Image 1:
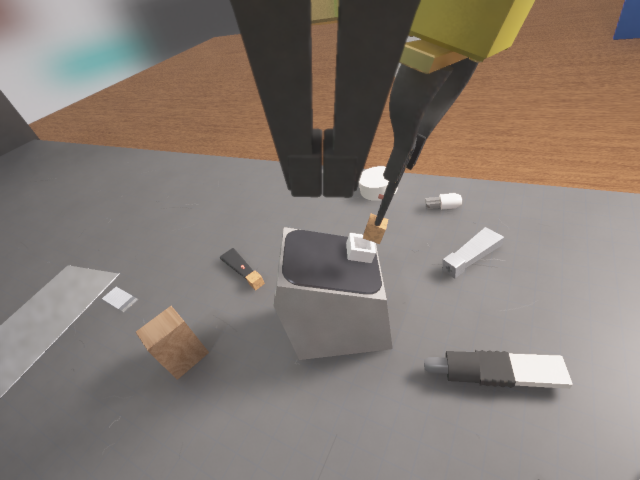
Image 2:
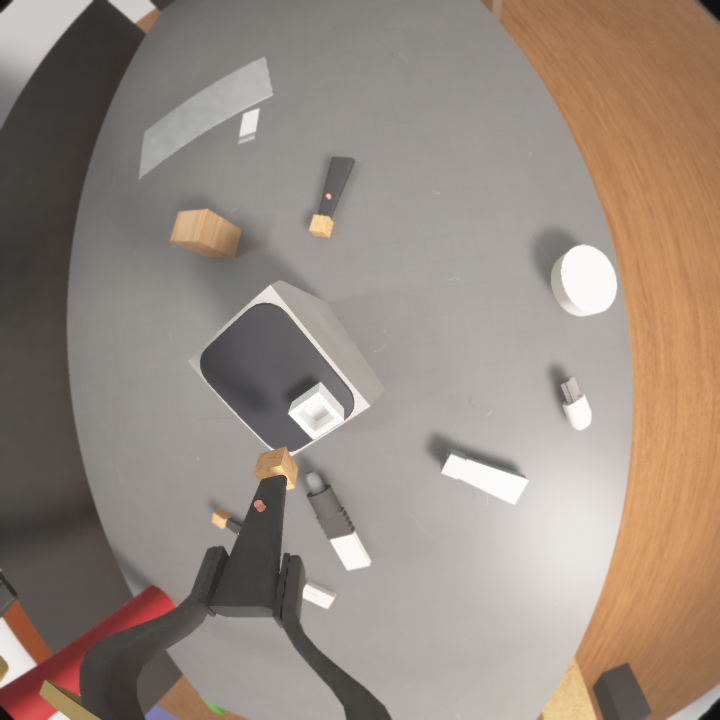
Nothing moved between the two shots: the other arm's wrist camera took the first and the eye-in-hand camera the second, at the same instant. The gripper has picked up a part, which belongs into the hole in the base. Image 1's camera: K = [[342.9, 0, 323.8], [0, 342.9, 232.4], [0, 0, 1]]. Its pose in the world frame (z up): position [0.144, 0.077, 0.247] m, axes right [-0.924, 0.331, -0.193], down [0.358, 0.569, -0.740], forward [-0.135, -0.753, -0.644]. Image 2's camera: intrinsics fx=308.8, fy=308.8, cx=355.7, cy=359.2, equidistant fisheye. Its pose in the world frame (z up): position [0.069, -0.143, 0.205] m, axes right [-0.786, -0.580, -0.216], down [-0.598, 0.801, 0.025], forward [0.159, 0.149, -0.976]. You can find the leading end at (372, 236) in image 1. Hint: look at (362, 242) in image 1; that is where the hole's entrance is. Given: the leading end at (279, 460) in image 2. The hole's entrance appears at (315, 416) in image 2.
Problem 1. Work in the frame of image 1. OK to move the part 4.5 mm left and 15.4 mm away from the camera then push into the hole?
Not yet. Turn the part 17.4° counterclockwise, as seen from its rear end. Then make that move, and guide it straight in.

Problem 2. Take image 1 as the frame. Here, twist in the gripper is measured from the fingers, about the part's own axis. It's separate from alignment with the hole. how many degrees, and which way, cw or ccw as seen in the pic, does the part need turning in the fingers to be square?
17.5° cw

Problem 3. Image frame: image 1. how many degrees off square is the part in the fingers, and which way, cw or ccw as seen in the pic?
17.5° ccw

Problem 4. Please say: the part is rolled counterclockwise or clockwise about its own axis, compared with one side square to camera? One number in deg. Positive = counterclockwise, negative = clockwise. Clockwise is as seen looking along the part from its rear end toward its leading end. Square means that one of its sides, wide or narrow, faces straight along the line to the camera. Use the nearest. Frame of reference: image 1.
3.2
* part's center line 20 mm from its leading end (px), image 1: (382, 211)
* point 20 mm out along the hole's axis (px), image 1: (370, 221)
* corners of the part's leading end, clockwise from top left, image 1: (365, 228), (381, 234), (379, 244), (362, 238)
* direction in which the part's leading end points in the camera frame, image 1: [-0.21, 0.76, 0.62]
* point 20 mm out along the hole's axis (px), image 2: (311, 443)
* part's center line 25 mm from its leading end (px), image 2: (267, 504)
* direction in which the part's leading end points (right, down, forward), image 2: [-0.04, -0.33, 0.94]
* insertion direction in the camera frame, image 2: [-0.02, -0.35, 0.94]
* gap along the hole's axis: 20.3 mm
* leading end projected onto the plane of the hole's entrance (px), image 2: (287, 432)
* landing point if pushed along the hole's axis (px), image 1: (363, 258)
